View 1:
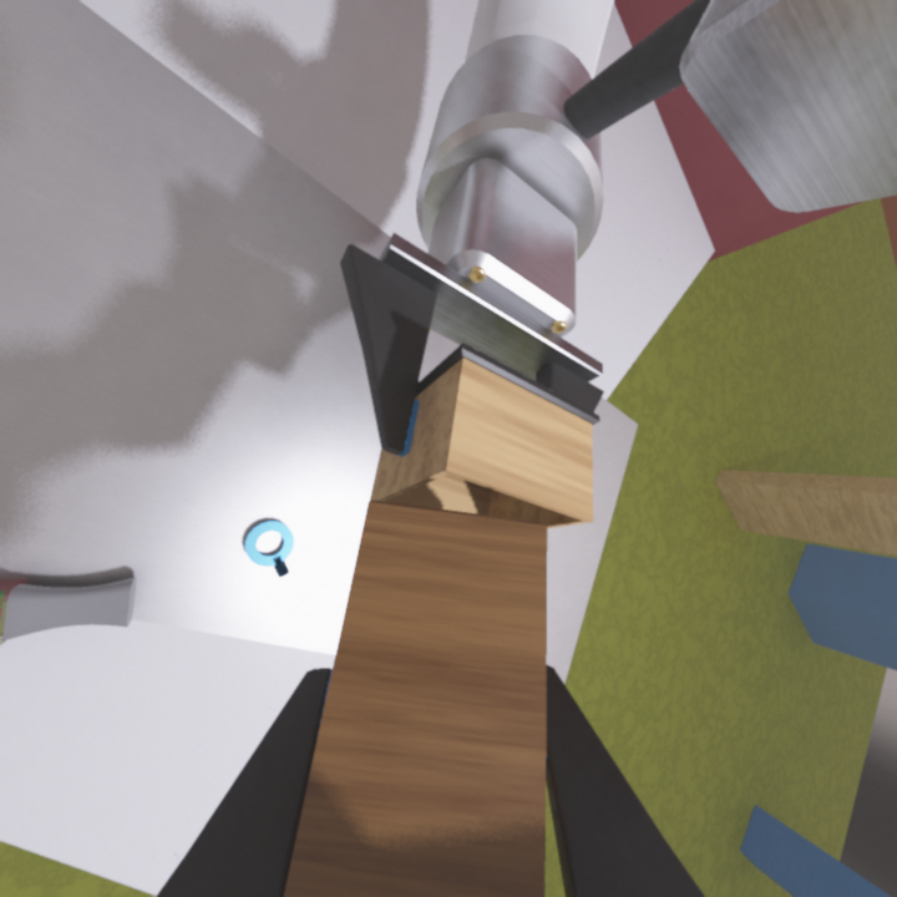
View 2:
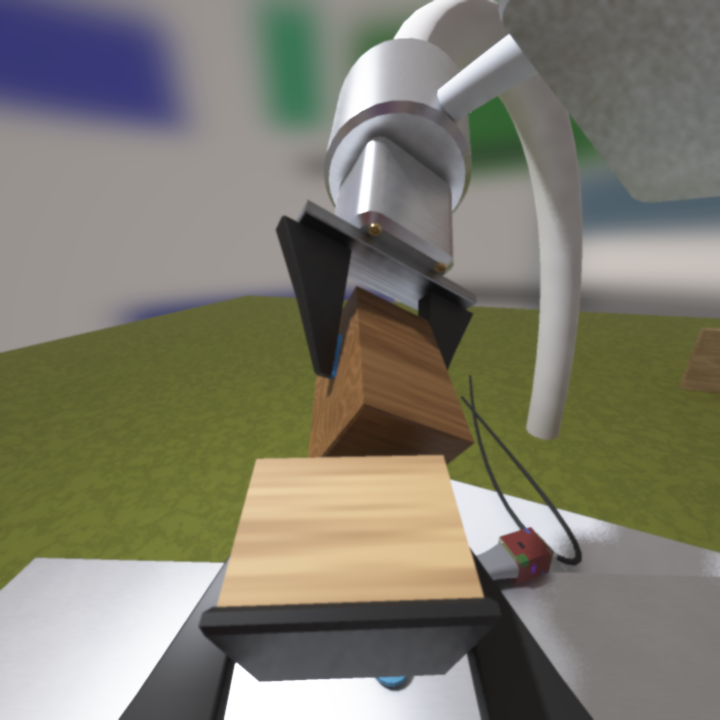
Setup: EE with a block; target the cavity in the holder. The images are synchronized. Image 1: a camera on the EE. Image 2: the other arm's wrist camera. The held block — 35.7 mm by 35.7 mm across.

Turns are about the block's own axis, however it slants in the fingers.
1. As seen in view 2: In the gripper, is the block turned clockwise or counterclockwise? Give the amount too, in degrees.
1.7 deg counterclockwise
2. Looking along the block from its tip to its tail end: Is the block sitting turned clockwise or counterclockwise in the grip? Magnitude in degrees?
1.7 deg counterclockwise
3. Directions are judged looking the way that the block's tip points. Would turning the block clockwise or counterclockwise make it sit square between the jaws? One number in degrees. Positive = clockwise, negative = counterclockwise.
-1.7
